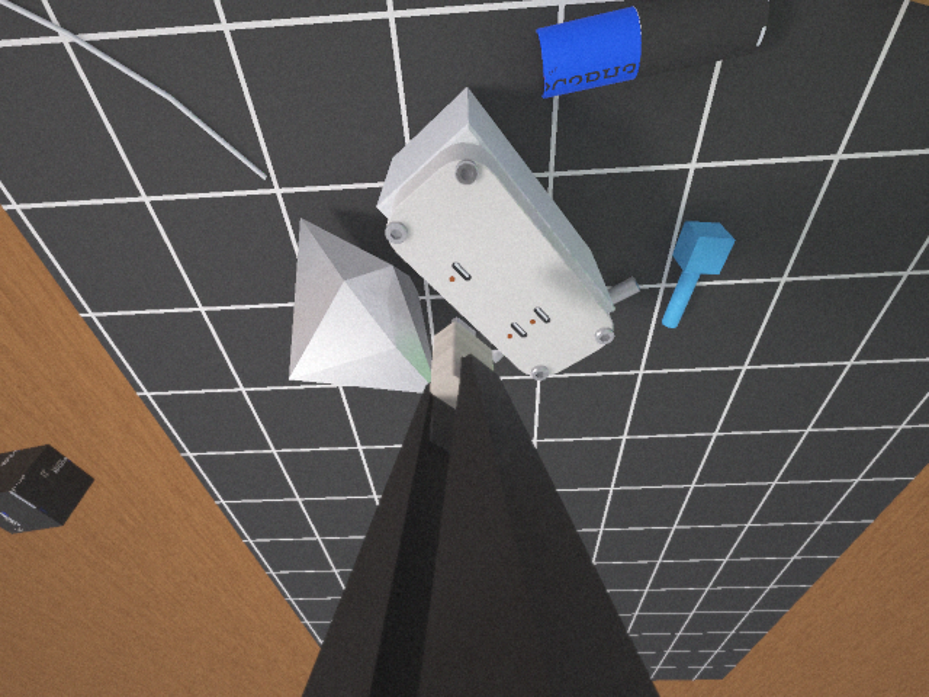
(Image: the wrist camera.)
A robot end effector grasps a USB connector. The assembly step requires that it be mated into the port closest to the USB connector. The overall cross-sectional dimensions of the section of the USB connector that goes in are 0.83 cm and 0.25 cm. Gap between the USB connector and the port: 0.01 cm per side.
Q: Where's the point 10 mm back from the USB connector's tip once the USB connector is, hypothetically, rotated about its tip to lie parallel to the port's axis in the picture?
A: (463,349)
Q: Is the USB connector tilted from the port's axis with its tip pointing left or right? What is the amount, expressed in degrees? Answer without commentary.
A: right, 1°
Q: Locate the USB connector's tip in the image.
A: (463,326)
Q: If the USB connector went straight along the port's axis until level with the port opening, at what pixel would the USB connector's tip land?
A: (463,270)
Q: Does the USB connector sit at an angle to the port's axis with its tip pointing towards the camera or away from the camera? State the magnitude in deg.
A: towards, 2°
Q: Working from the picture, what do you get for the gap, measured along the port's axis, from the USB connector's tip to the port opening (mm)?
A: 30 mm
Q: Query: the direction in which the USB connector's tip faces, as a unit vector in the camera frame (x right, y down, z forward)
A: [0.01, -0.68, 0.73]
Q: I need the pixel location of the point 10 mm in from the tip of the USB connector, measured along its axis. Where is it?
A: (463,350)
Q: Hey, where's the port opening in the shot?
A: (461,271)
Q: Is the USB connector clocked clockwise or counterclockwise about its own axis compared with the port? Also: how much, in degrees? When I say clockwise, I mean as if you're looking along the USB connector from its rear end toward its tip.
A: counterclockwise, 3°
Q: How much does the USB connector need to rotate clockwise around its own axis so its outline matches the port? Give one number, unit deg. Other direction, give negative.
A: 3
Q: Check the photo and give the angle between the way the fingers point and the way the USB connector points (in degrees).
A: 3°
